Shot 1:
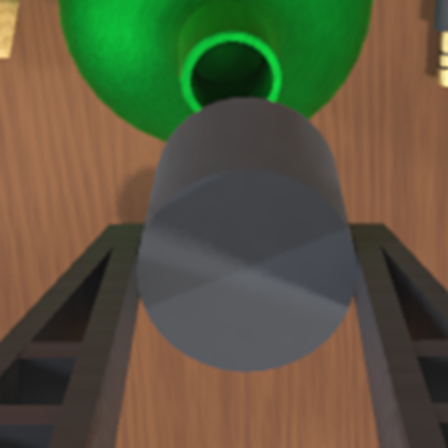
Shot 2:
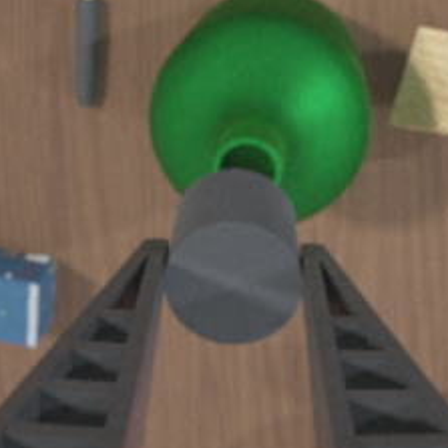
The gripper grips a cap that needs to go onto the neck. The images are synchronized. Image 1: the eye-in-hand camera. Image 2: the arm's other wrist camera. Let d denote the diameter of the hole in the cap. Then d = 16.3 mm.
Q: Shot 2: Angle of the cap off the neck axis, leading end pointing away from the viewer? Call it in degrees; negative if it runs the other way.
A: -2
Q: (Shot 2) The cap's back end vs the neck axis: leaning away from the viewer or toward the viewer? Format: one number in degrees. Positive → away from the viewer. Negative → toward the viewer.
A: 2
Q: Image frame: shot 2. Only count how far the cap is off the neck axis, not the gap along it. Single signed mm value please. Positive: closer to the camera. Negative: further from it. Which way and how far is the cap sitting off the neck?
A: 1
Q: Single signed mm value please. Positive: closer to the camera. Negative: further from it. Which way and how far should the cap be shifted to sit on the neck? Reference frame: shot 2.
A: -1
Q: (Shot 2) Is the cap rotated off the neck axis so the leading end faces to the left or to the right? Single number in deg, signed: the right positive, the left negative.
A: -5
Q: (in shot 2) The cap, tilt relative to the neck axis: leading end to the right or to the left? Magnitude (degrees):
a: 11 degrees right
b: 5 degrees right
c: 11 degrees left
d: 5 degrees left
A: d
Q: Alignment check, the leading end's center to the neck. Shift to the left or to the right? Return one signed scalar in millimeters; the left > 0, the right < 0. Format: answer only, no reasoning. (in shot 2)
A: 0
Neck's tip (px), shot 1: (232, 80)
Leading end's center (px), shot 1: (246, 184)
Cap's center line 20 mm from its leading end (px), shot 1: (247, 256)
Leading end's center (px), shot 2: (234, 225)
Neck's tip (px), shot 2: (246, 171)
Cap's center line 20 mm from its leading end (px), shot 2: (233, 274)
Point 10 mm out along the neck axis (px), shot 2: (243, 185)
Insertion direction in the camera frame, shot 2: [0.01, -0.13, 0.99]
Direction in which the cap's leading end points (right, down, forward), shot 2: [-0.06, -0.18, 0.98]
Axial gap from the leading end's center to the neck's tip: 35 mm
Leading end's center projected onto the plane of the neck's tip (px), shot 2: (248, 169)
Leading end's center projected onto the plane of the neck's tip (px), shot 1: (229, 84)
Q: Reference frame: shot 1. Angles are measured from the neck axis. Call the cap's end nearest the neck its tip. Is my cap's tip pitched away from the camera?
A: Yes.
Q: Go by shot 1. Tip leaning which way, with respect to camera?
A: Away from the camera.
